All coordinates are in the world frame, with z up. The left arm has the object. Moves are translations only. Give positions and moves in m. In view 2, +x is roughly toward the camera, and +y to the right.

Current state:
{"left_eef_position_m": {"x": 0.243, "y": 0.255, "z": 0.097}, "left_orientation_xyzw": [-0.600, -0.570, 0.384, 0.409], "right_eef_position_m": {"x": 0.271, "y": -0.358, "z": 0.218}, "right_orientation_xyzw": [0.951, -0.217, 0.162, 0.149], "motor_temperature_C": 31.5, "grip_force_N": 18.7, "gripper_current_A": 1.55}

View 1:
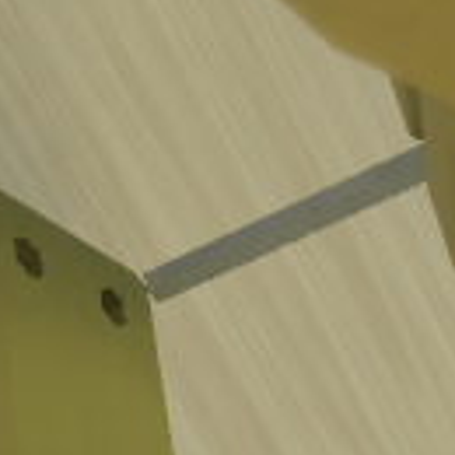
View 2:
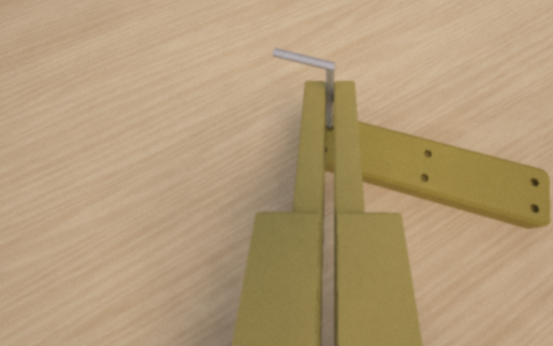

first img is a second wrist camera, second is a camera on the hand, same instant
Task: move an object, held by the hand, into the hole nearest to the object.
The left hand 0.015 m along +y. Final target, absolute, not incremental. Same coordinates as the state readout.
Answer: {"x": 0.243, "y": 0.270, "z": 0.097}
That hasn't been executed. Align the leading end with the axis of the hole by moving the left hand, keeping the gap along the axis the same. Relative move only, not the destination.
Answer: {"x": 0.000, "y": 0.000, "z": 0.000}
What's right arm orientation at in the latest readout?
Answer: [0.951, -0.217, 0.162, 0.149]
